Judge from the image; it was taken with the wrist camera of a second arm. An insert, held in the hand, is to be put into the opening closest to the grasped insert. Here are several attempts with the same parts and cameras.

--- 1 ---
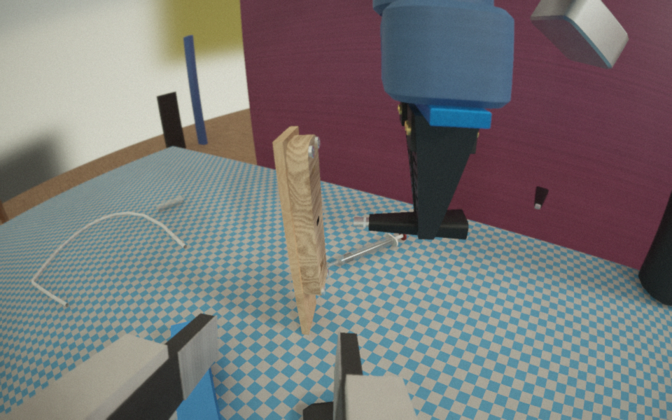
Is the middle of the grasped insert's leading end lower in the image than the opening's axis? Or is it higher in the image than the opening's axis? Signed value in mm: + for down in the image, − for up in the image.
0
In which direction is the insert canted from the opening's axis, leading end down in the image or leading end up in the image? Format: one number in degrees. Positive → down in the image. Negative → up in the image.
0
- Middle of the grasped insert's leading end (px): (353, 221)
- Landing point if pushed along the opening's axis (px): (318, 221)
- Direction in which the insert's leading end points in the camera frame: [-0.99, -0.02, 0.13]

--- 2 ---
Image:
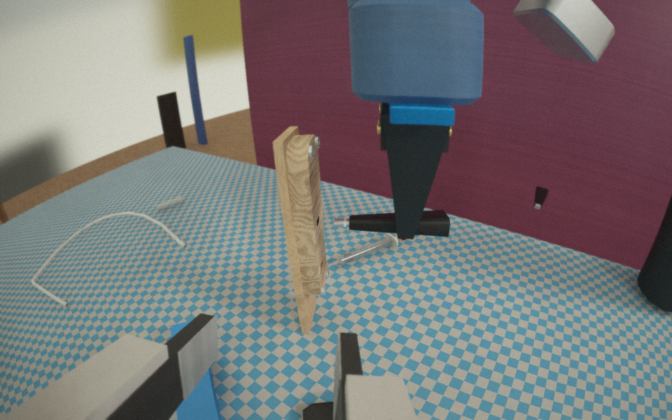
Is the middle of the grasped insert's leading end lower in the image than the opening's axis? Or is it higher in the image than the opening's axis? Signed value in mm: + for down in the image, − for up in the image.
+1
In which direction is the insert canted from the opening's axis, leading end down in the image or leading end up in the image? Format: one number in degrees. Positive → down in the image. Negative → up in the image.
+1
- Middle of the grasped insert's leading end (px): (334, 222)
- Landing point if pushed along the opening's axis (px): (317, 221)
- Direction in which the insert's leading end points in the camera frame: [-1.00, -0.01, 0.09]

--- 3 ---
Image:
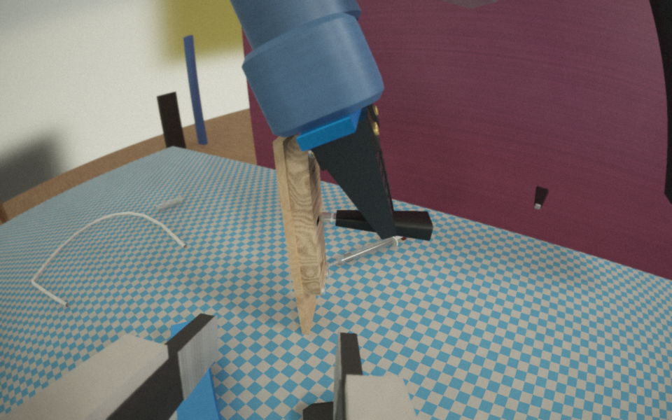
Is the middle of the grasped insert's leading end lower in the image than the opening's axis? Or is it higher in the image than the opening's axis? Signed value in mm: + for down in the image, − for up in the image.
-3
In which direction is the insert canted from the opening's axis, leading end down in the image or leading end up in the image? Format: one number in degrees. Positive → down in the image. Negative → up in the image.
-4
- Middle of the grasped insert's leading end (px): (321, 216)
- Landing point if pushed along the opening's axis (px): (318, 216)
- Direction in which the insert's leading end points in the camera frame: [-1.00, -0.09, 0.02]

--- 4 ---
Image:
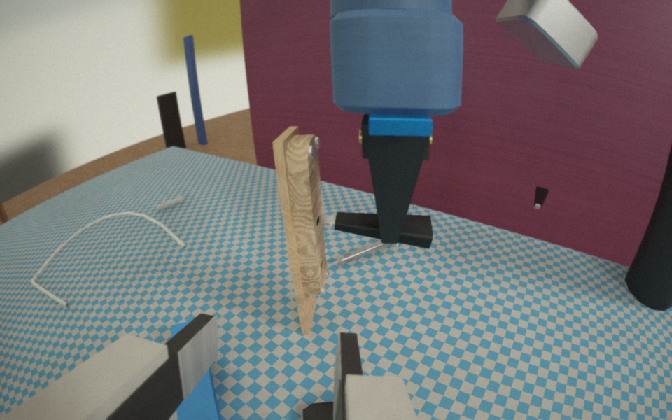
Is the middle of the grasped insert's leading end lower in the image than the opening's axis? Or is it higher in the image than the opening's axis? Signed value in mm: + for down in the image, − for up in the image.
-1
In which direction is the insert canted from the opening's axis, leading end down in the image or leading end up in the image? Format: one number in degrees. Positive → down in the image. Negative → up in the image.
-6
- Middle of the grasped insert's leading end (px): (321, 219)
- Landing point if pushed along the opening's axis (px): (318, 218)
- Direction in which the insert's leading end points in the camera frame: [-0.99, -0.12, 0.08]

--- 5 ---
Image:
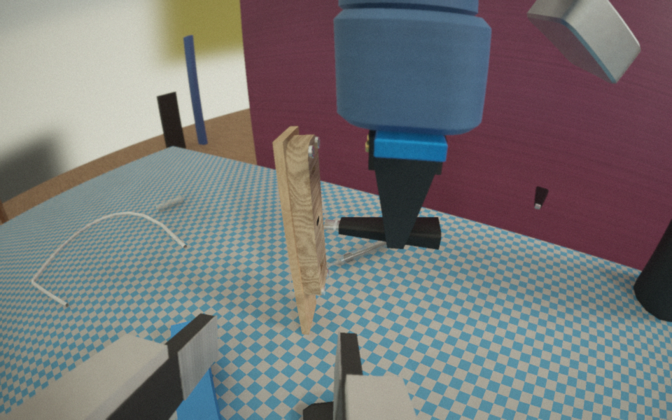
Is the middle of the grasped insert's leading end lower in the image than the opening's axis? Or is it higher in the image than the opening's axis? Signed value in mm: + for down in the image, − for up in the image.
+2
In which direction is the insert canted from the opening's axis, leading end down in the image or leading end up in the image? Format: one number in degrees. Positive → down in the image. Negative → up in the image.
-3
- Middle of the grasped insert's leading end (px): (325, 224)
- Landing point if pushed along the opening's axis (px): (316, 224)
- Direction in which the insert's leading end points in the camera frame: [-0.98, -0.07, 0.16]
